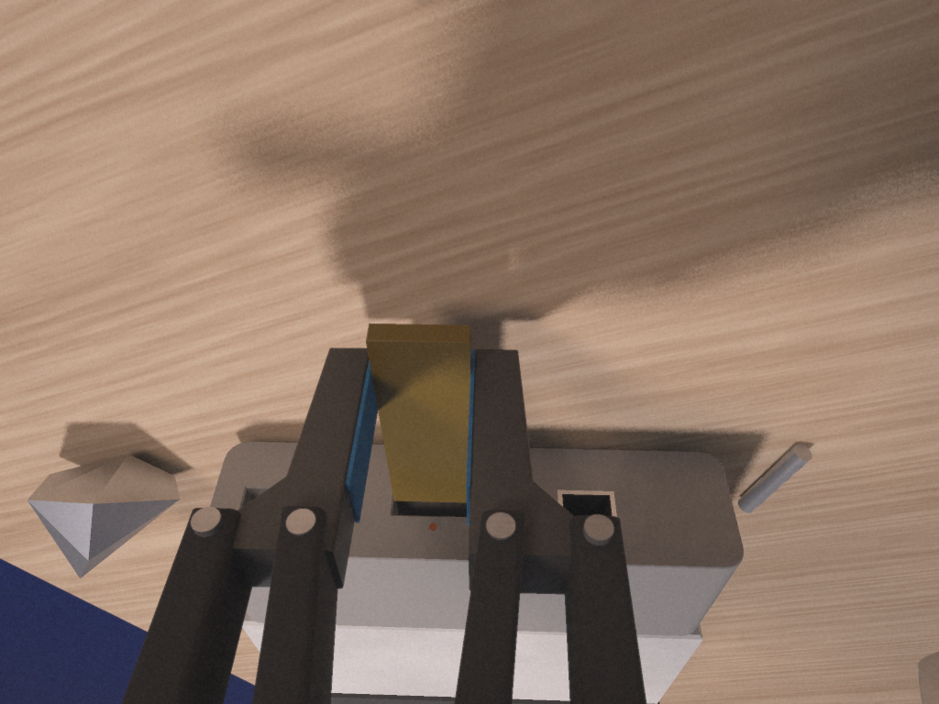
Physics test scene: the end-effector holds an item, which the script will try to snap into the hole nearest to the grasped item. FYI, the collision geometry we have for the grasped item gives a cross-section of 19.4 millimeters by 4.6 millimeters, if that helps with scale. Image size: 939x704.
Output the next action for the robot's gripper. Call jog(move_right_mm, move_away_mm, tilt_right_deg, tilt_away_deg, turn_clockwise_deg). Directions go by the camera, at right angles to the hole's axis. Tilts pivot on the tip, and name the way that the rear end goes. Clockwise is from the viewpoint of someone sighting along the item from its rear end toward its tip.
jog(0.2, 0.7, 0, 0, 0)
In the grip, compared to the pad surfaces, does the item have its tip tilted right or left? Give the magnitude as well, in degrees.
1° left
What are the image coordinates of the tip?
(433, 494)
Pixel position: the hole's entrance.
(434, 503)
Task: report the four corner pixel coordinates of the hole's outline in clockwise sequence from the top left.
(394, 490), (476, 493), (476, 516), (391, 514)
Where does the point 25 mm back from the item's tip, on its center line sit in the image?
(428, 438)
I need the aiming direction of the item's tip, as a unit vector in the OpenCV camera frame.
[0.01, 0.66, 0.75]
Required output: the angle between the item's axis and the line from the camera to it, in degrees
30
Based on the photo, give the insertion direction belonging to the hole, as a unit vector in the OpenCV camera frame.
[0.01, 0.66, 0.75]
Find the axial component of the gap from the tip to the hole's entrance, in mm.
6.1
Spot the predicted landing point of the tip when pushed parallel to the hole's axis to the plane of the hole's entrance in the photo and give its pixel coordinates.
(434, 506)
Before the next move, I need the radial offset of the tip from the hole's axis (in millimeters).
0.7
